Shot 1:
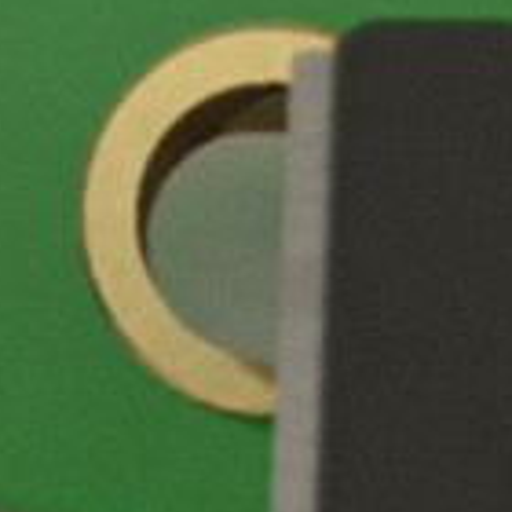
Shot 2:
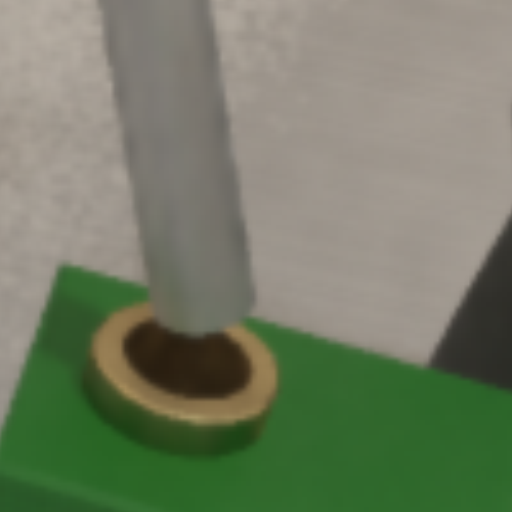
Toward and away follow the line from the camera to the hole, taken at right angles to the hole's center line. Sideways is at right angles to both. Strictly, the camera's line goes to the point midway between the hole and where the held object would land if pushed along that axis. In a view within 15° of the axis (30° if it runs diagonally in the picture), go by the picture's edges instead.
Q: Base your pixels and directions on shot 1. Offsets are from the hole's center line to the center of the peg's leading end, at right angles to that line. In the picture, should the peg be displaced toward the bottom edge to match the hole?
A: No
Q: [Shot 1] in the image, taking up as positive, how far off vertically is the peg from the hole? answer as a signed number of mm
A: -0.8 mm
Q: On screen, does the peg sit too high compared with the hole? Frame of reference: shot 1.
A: No
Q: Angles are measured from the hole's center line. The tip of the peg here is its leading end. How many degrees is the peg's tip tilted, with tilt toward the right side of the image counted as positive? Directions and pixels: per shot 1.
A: -22°
